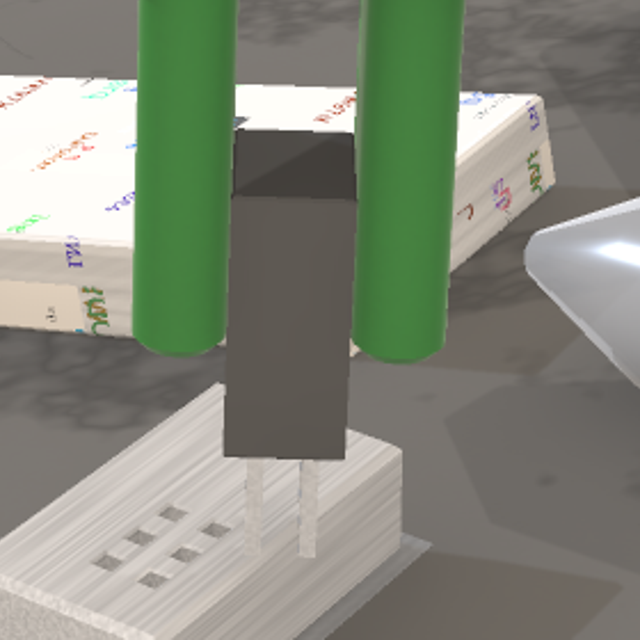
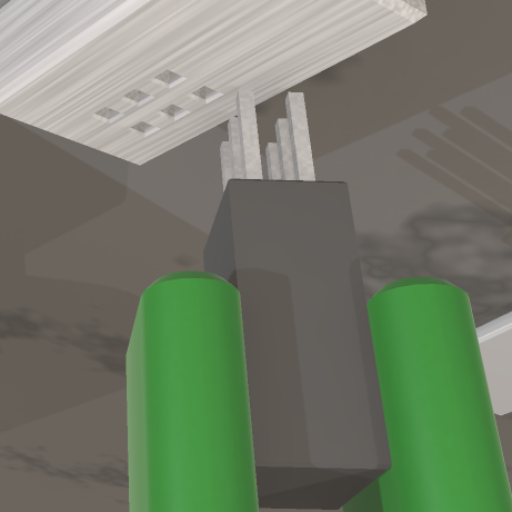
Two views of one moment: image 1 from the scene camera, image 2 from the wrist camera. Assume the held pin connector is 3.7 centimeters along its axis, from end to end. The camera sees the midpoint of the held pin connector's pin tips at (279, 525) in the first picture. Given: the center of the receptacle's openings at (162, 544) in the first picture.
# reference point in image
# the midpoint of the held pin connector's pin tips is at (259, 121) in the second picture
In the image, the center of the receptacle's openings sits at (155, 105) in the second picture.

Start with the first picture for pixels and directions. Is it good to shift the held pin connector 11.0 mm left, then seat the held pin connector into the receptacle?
Not yet. Swing the held pin connector's tail end 3.4 deg to the near side, pivoting on its tip. Roll it 34.0 deg clockwise, as seen from its tail end. Then make that move, and slide it straight in.
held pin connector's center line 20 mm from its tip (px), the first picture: (287, 333)
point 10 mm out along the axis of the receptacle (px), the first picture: (161, 452)
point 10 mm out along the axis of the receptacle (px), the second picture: (155, 190)
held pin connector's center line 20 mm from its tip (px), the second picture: (279, 301)
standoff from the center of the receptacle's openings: 1.7 mm
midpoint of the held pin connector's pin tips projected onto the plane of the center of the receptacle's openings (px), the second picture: (258, 107)
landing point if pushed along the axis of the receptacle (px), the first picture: (279, 540)
